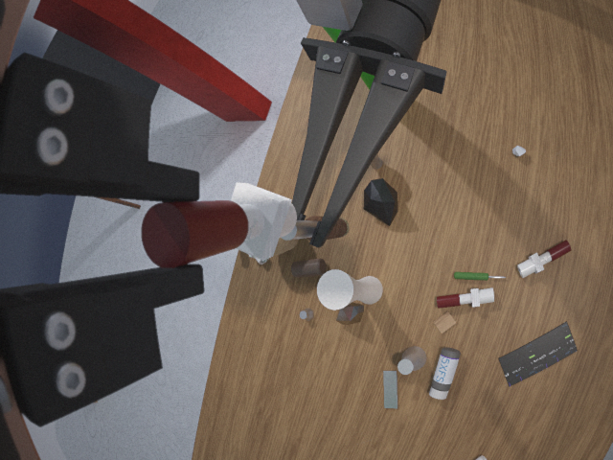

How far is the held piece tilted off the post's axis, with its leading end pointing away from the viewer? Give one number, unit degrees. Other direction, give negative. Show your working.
If it were straight, the held piece would be seen about 24° from end-on
It's seen about 21° from end-on
Its tail end leans 24 - 21 = 3° toward the viewer, so its leading end points away from the viewer
So: 3
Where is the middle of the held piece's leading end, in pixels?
[277, 216]
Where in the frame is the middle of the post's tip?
[287, 230]
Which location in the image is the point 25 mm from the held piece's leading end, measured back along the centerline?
[255, 220]
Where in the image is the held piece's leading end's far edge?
[259, 217]
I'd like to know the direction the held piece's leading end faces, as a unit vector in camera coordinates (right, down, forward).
[0.28, -0.10, 0.96]
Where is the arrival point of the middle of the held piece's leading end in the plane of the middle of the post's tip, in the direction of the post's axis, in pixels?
[289, 217]
